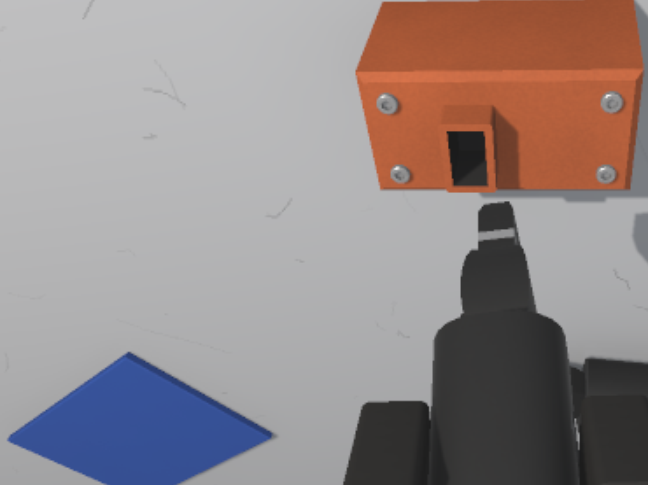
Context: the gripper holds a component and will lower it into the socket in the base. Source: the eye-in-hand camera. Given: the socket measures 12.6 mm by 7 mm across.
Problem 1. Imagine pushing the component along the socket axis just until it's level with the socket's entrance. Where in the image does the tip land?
[503, 180]

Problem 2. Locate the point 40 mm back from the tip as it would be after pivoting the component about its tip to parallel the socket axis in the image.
[483, 393]

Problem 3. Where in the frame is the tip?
[500, 218]

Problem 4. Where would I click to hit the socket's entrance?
[468, 159]

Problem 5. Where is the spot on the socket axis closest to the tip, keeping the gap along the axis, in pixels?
[462, 198]

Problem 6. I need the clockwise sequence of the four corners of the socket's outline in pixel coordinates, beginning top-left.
[446, 131], [484, 131], [488, 186], [453, 186]

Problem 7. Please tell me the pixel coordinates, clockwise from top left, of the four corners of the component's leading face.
[484, 204], [508, 201], [515, 232], [492, 235]

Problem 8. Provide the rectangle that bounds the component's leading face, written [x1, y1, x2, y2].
[484, 201, 515, 235]

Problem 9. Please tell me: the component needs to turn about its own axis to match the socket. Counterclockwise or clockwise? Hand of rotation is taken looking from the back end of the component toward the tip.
clockwise

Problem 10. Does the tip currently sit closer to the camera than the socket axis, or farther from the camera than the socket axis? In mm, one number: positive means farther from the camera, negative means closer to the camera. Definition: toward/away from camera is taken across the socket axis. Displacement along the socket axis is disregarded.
3.6

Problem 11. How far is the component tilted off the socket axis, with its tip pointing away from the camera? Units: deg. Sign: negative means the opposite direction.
-7

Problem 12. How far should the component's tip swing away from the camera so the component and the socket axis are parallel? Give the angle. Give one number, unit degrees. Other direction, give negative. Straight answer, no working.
7

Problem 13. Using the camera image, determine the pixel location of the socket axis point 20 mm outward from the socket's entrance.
[457, 228]

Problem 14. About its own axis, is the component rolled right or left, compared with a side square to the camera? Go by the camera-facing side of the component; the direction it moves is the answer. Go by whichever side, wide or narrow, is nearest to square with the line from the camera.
left
